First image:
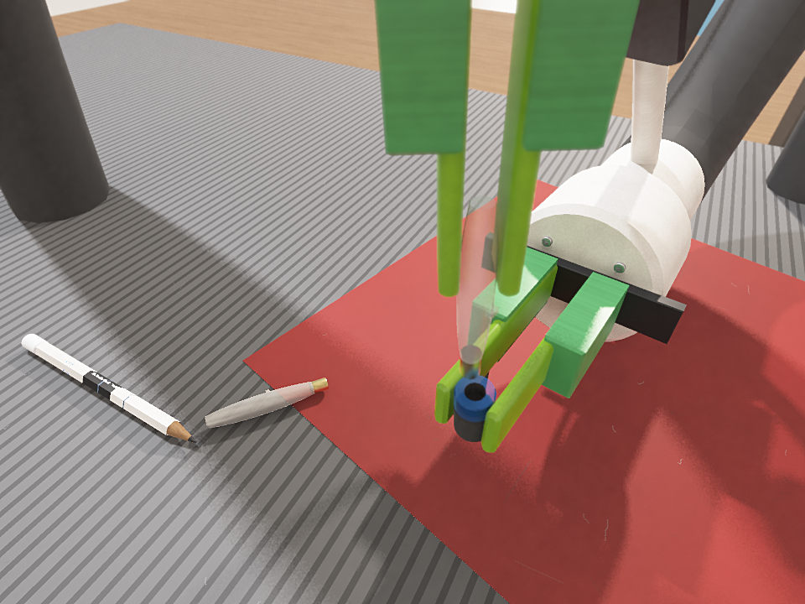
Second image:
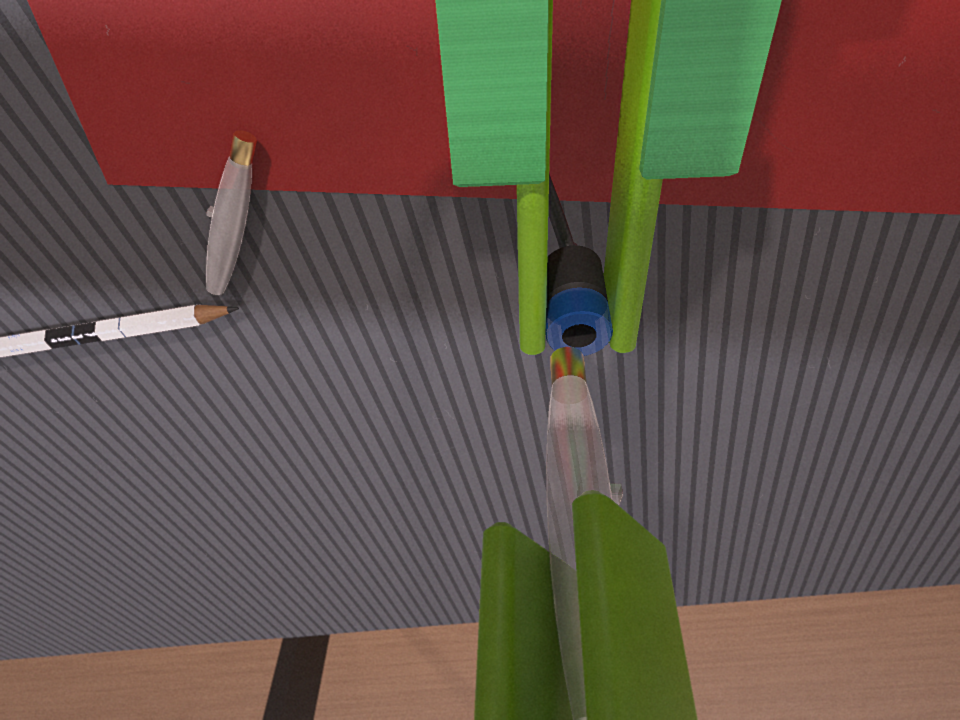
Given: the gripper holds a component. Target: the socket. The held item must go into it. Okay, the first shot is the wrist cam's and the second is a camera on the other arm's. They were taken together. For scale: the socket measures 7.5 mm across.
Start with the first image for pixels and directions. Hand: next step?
Swing the component's back end 3 degrees closer to the camera, pivoting on its leading end. Shift the component 2.2 mm right and 2.9 mm closer to the camera. Then slide it straight in.
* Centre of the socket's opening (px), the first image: (475, 391)
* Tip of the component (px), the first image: (469, 371)
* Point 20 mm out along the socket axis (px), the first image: (477, 356)
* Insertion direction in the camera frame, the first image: [0.07, 0.69, 0.72]
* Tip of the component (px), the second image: (566, 357)
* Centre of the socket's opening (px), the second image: (579, 336)
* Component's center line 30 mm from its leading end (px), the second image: (577, 483)
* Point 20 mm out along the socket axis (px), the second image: (587, 411)
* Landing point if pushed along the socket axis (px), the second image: (564, 331)
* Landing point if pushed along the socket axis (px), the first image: (469, 384)
